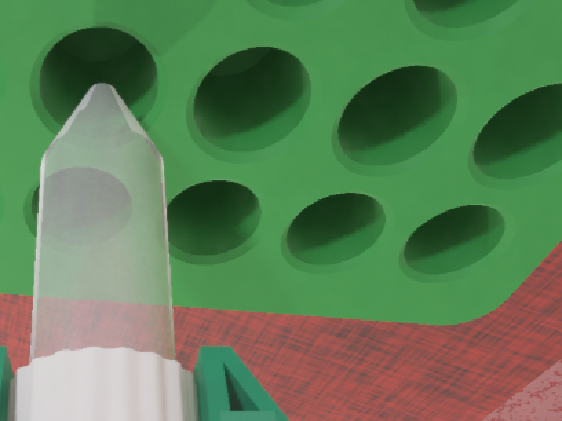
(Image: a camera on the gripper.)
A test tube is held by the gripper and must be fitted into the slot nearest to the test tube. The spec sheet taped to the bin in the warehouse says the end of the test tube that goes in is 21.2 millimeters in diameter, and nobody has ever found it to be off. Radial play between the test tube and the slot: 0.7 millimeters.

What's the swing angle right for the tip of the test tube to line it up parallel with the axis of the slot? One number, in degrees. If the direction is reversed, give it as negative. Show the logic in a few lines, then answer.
Tip at [102, 94]
50 mm back along its center line: [102, 328]
If it were straight, that would be at [110, 292]
The difference has a component of 8.9 px left
At about 6.93 px/mm, that's 8.9 / 6.93 = 1.3 mm
Its tail end leans asin(1.3 / 50) = 1° that way, so its tip points right
=> -1
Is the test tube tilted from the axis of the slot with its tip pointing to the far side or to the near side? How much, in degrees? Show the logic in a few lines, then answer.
If it were straight, the test tube would be seen about 31° from end-on
It's seen about 41° from end-on
Its tail end leans 41 - 31 = 10° to the far side, so its tip points to the near side
=> Near side, 10°
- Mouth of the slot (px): [99, 90]
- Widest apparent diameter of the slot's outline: 121 px
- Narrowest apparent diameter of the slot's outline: 111 px
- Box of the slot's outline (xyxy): [38, 31, 159, 142]
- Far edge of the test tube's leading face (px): [102, 105]
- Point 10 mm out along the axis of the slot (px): [100, 121]
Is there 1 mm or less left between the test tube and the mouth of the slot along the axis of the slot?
Yes
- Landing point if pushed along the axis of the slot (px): [102, 92]
